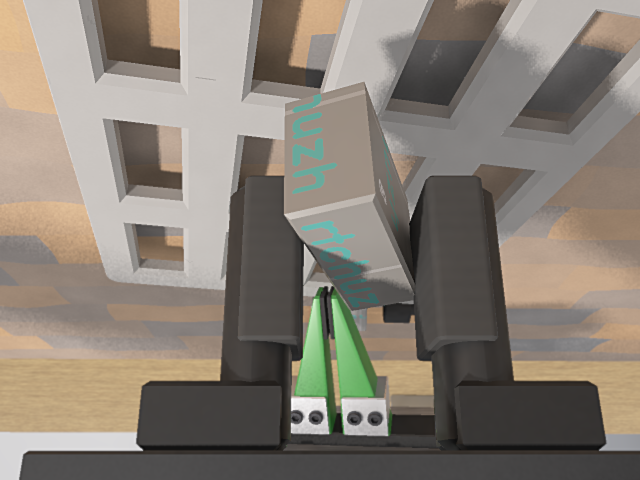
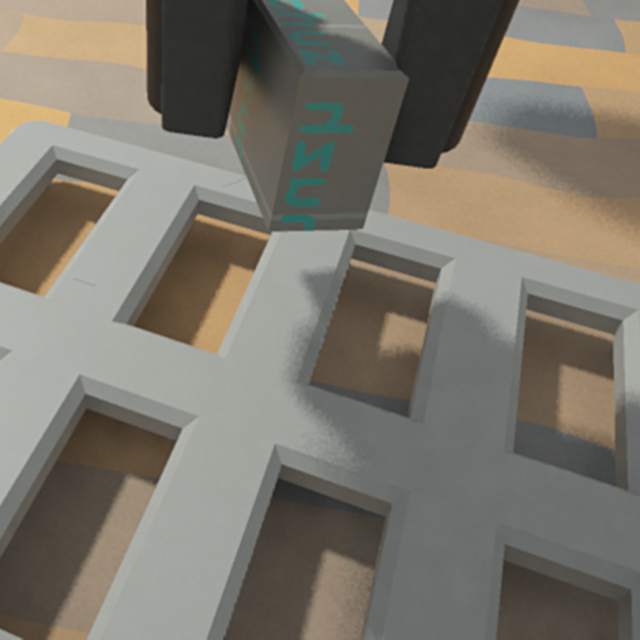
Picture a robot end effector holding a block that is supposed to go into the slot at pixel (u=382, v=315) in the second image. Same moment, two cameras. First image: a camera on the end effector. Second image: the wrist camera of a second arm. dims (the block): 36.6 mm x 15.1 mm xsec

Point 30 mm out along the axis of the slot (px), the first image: [461, 174]
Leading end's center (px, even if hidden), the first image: [352, 153]
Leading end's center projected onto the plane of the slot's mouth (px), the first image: [349, 54]
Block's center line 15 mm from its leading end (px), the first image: [356, 212]

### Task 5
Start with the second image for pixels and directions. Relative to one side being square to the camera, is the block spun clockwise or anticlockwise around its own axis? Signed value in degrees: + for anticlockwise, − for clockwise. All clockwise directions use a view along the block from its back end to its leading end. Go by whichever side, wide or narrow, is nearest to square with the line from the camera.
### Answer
21

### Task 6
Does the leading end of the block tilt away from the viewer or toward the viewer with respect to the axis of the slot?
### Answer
Toward

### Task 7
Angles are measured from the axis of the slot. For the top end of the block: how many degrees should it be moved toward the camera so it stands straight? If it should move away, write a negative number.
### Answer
+6°
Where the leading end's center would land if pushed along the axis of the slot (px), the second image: [263, 281]

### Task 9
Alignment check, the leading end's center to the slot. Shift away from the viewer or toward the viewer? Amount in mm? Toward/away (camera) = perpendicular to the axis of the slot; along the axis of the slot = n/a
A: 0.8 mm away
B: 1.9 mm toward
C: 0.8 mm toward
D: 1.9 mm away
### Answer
C

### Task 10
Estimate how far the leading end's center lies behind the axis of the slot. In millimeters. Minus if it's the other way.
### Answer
0.8
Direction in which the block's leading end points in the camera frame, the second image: [-0.09, 0.76, 0.64]

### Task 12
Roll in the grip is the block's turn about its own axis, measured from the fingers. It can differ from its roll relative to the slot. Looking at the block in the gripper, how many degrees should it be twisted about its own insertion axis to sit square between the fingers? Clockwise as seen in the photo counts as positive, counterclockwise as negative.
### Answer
19°

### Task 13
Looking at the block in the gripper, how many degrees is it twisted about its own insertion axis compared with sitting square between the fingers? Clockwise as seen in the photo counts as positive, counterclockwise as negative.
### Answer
-19°
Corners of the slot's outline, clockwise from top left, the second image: [357, 237], [444, 261], [413, 411], [310, 377]

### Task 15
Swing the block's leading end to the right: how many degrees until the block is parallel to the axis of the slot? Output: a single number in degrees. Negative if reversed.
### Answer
1
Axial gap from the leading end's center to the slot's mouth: 27.6 mm

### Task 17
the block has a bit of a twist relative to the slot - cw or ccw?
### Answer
ccw

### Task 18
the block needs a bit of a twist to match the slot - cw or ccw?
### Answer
cw
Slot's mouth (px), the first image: [446, 66]
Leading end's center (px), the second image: [283, 168]
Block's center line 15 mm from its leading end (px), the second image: [300, 87]
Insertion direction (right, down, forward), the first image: [0.00, -0.89, 0.46]

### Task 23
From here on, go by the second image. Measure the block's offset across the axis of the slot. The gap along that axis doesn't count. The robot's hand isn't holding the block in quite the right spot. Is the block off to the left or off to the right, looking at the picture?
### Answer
It's off to the left.

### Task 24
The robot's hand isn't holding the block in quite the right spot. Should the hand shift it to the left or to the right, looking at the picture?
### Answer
It should shift it to the right.
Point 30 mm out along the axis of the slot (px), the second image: [425, 192]
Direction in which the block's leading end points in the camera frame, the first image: [-0.03, -0.84, 0.55]
